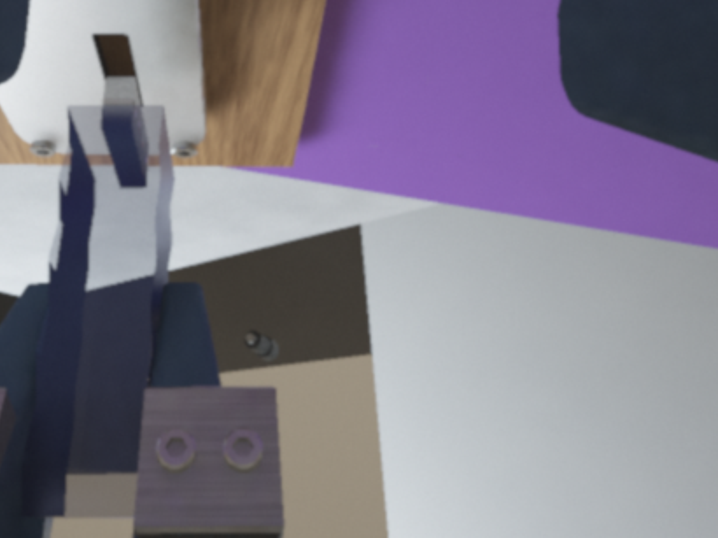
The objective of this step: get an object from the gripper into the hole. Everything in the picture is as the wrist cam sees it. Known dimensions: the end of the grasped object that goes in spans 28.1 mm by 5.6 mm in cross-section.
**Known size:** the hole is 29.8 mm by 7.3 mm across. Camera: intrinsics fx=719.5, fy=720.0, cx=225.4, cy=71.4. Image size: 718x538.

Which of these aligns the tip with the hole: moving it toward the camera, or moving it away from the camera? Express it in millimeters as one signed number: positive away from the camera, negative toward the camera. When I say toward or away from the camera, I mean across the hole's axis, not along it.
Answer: 0.7
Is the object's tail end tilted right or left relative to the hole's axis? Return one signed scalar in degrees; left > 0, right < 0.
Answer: -0.7
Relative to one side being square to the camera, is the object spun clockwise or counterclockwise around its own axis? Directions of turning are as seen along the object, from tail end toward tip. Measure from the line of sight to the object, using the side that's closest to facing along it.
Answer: counterclockwise
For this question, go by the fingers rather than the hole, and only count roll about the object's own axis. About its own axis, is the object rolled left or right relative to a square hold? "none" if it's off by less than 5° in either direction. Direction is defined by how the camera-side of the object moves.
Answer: none
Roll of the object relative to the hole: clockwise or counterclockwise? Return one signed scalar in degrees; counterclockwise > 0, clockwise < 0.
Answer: 0.0
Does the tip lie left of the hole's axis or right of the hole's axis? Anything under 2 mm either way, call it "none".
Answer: right
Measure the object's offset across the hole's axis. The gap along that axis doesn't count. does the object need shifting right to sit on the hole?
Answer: no
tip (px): [129, 111]
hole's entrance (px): [119, 73]
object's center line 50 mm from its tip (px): [108, 375]
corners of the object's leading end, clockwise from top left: [106, 77], [135, 77], [148, 141], [124, 141]
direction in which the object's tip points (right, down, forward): [0.00, -0.85, 0.53]
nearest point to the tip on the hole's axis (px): [115, 112]
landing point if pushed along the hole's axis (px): [132, 72]
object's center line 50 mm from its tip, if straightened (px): [105, 376]
